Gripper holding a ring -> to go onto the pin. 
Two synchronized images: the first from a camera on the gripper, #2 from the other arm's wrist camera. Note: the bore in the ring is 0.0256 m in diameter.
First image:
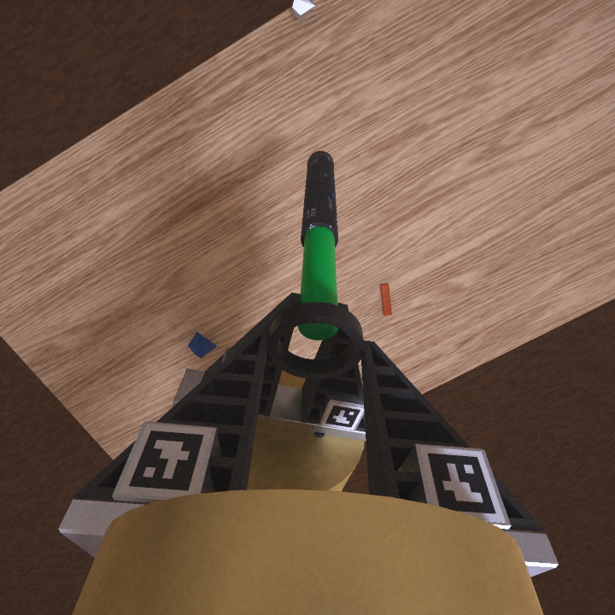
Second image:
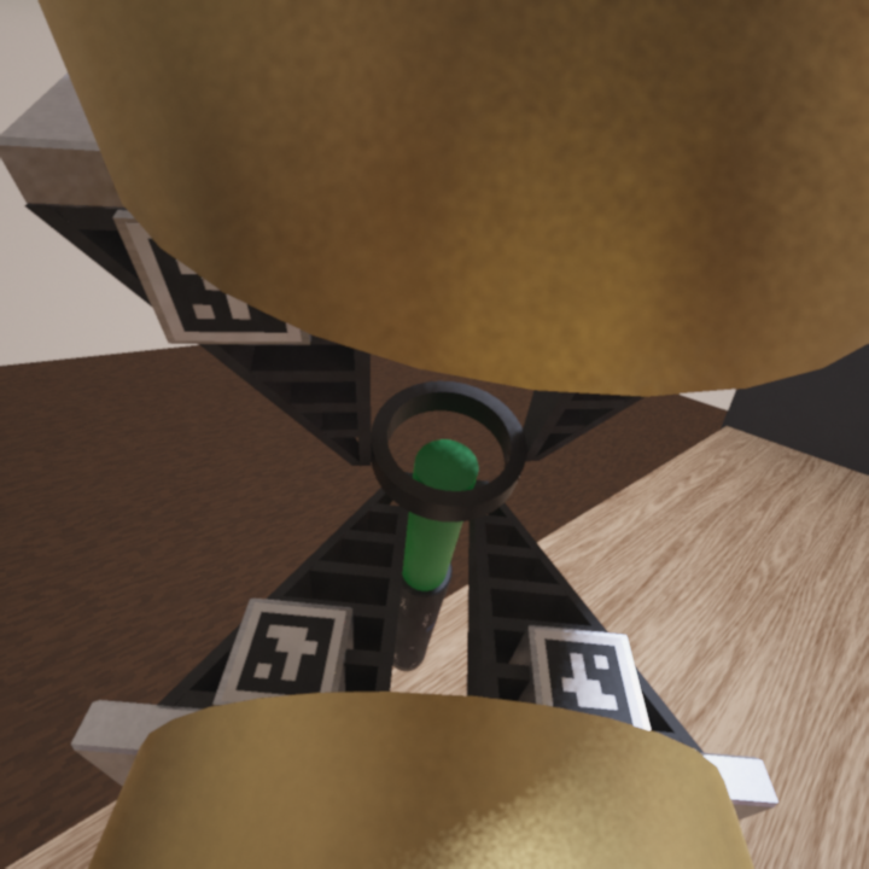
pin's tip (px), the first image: (318, 326)
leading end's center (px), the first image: (315, 335)
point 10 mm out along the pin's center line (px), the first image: (317, 348)
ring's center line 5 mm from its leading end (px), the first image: (315, 346)
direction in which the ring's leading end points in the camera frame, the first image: [0.03, -0.67, 0.74]
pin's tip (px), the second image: (446, 465)
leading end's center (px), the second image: (445, 455)
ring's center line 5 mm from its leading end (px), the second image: (448, 441)
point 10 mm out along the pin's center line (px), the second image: (452, 437)
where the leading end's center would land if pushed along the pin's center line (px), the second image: (443, 466)
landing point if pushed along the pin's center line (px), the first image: (316, 327)
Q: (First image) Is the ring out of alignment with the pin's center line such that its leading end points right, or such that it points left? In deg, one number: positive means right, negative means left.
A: -0.5
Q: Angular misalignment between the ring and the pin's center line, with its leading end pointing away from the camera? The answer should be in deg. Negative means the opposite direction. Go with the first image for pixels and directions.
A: -0.1
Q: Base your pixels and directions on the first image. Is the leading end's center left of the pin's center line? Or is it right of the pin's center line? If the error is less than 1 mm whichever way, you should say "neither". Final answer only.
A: neither
